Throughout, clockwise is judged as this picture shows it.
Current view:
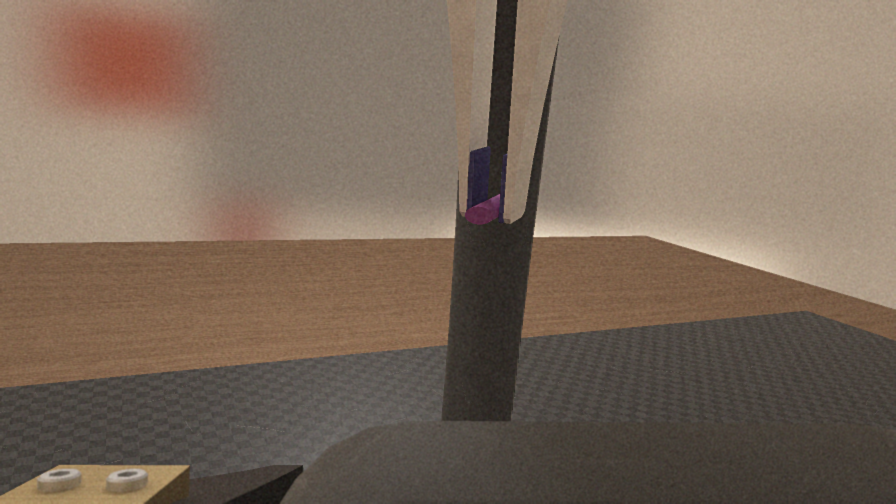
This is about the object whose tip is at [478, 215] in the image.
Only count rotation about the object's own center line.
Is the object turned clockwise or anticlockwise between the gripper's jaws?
Anticlockwise

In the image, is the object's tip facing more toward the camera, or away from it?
Toward

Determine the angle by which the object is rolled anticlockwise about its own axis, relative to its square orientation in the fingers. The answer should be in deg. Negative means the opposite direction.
7.2
